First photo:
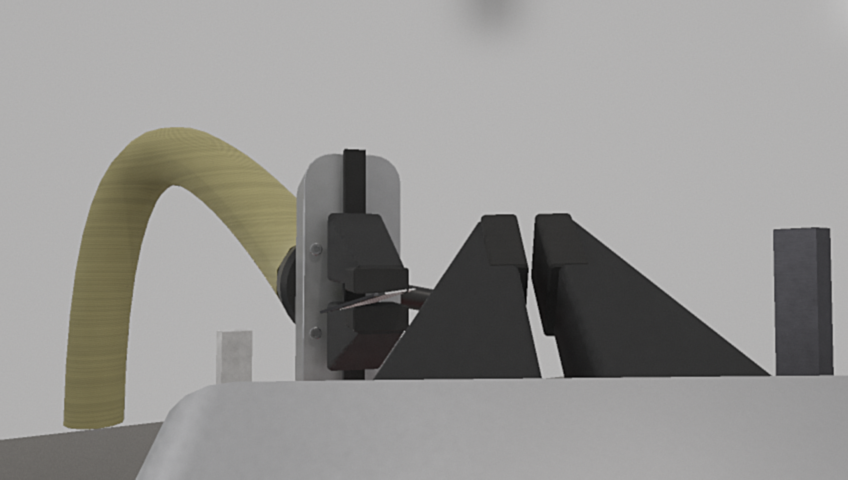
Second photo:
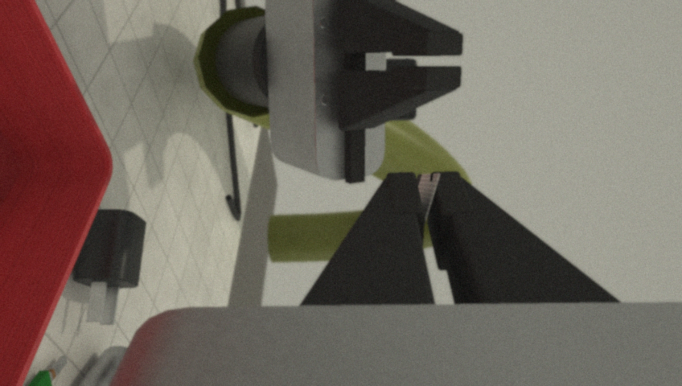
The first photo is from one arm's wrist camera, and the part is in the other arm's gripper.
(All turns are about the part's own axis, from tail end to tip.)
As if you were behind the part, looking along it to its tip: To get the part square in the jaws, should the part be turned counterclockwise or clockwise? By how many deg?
counterclockwise, 17.6 degrees

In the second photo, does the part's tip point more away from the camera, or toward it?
away
